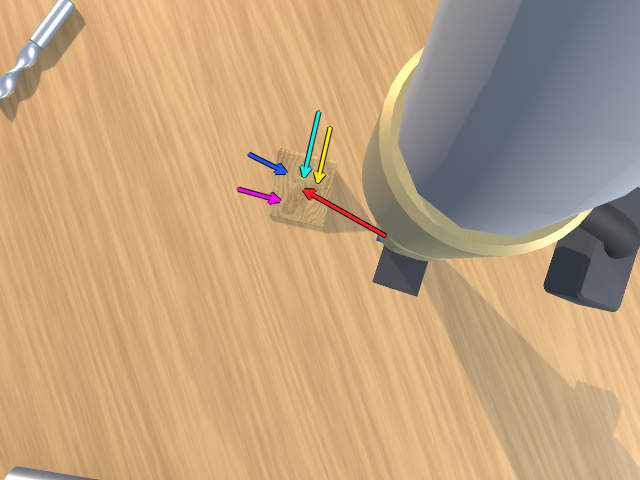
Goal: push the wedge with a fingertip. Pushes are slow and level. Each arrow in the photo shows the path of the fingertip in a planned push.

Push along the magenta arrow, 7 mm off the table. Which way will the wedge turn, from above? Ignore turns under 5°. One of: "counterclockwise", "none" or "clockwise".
counterclockwise
